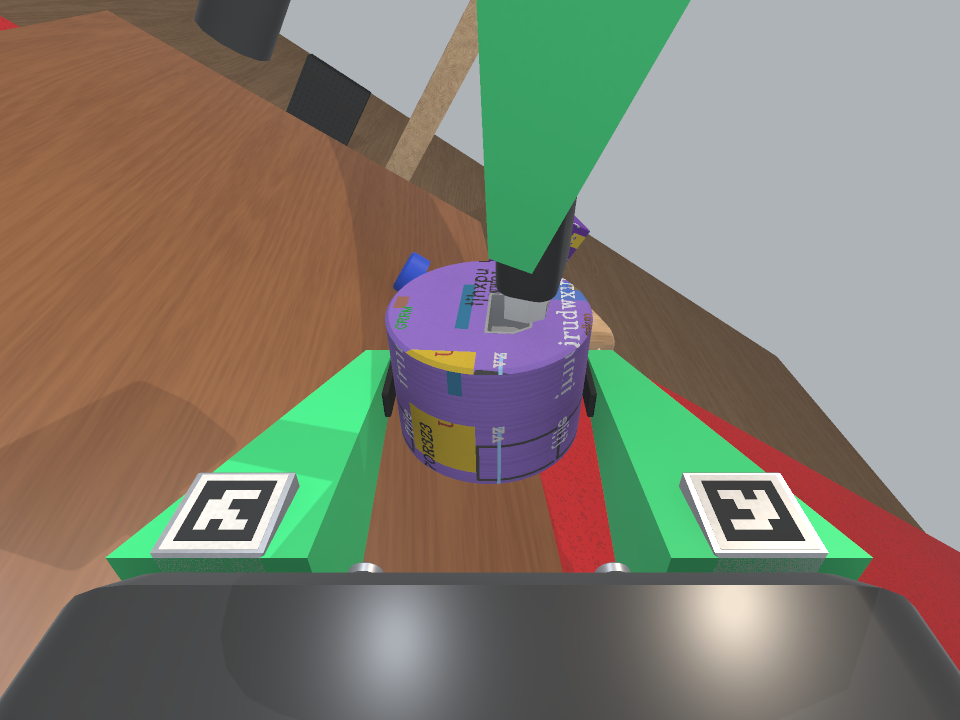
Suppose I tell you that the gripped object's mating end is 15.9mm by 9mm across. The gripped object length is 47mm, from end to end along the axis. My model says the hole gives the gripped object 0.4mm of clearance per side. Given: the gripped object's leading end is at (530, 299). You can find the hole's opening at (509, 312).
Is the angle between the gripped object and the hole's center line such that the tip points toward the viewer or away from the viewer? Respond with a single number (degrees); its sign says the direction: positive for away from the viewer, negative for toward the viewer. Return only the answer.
+14
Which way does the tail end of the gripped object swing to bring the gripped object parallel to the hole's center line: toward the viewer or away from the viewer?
away
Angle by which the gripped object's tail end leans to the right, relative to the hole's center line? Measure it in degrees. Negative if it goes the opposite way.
+1
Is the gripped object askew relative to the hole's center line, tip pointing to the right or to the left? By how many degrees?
left, 1 degree
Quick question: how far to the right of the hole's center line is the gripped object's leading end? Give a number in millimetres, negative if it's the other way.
+5
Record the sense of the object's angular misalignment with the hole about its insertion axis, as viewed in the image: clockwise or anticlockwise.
clockwise
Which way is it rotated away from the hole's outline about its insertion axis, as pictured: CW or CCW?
CW
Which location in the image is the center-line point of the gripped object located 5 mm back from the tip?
(532, 284)
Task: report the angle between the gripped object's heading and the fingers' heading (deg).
16 degrees
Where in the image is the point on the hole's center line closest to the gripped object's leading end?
(509, 298)
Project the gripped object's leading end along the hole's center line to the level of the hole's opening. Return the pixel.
(530, 313)
